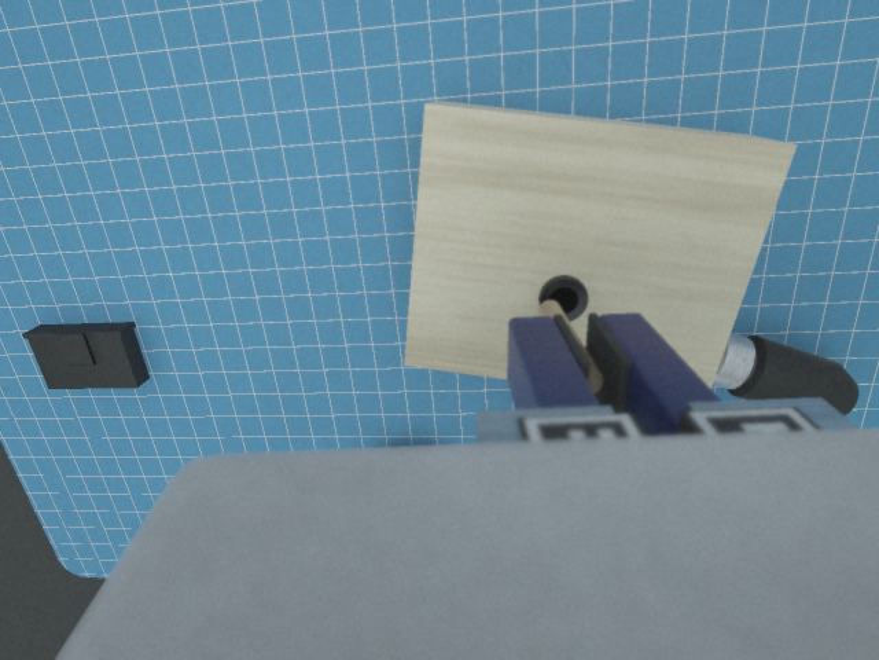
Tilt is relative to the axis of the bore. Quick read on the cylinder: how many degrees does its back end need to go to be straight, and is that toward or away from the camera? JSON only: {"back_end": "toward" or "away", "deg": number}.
{"back_end": "toward", "deg": 2}
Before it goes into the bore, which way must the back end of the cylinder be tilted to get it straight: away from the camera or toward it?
The back end must be tilted 2° toward the camera.
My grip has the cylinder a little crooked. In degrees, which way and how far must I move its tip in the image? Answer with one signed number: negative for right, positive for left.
-7°
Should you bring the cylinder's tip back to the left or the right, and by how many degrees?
The right, 7°
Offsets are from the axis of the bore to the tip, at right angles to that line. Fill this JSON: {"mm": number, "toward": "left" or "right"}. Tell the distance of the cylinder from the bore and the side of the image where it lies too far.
{"mm": 4, "toward": "left"}
